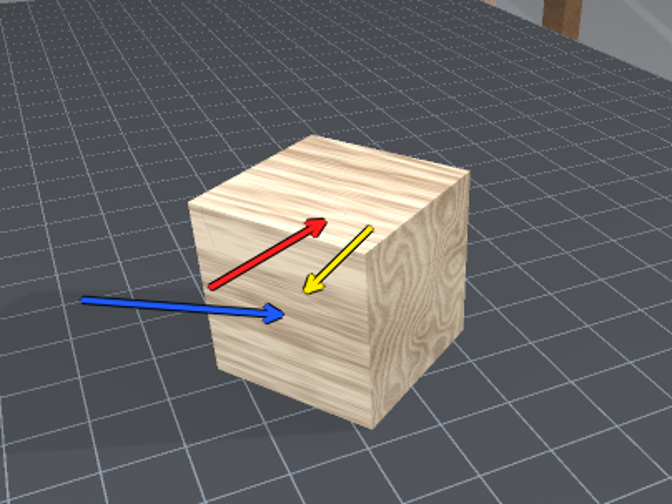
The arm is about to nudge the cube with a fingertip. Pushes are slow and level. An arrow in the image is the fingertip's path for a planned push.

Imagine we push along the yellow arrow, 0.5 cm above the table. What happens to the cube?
It slides, and turns counterclockwise by about 35° (seen from above).
